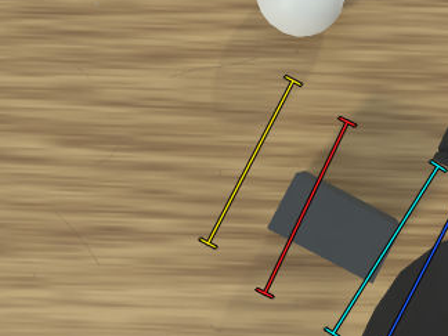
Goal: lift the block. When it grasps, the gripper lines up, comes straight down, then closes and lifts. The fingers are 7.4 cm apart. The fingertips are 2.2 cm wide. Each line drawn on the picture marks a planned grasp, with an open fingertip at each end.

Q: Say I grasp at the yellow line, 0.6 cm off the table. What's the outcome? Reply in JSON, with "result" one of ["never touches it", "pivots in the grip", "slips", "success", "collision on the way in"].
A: {"result": "never touches it"}
